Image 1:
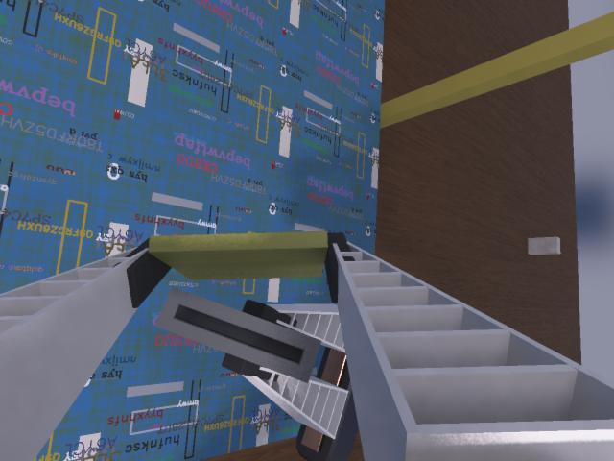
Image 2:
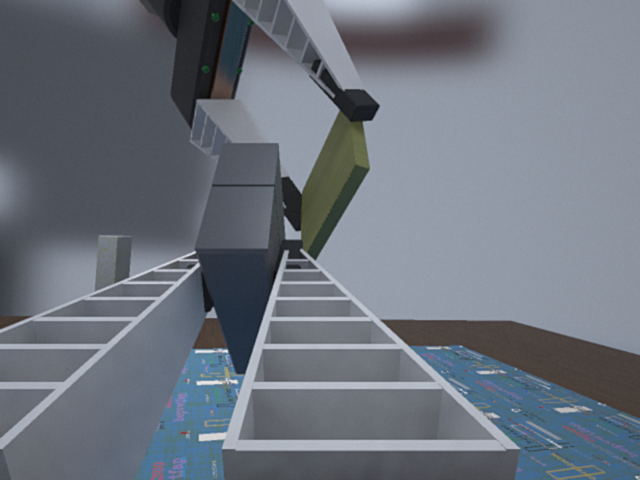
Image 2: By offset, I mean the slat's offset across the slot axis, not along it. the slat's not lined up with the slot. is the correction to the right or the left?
to the left
